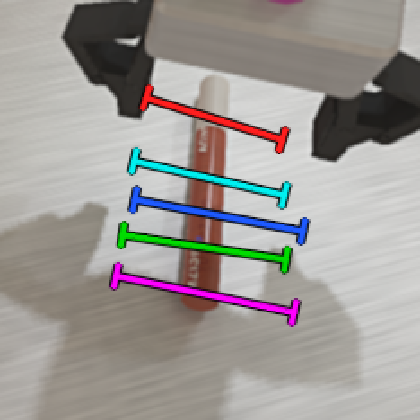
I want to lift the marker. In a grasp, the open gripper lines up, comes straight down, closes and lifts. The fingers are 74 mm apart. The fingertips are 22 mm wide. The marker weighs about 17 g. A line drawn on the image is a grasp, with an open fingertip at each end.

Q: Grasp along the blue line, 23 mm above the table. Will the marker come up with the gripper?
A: No
